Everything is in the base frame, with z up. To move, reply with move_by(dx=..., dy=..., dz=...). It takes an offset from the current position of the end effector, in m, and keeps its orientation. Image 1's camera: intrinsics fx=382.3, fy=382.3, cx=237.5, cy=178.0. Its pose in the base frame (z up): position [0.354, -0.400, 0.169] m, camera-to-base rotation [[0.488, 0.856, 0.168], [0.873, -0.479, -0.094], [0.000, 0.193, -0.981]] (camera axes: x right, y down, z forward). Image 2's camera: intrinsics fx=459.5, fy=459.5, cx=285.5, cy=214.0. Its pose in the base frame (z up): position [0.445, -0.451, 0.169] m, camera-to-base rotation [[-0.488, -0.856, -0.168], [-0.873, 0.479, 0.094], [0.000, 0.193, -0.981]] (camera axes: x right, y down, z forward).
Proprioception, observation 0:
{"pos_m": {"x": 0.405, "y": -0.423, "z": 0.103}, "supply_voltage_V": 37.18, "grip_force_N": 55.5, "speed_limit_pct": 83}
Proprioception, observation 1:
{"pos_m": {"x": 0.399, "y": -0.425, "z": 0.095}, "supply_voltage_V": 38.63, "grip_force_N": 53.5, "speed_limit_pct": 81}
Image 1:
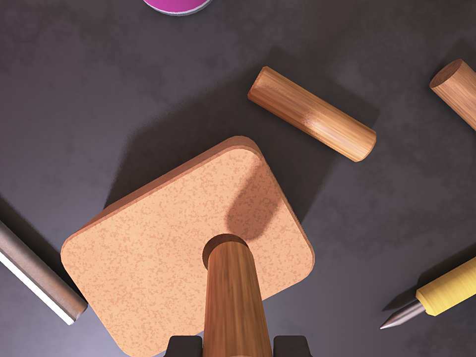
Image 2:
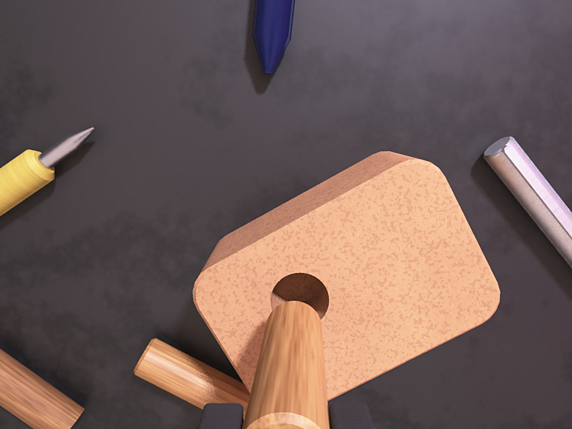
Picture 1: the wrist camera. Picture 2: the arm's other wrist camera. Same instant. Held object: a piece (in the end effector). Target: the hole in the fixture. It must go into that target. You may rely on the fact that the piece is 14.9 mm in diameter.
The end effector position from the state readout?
{"x": 0.399, "y": -0.425, "z": 0.095}
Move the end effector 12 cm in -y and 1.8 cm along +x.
move_by(dx=0.018, dy=-0.120, dz=0.000)
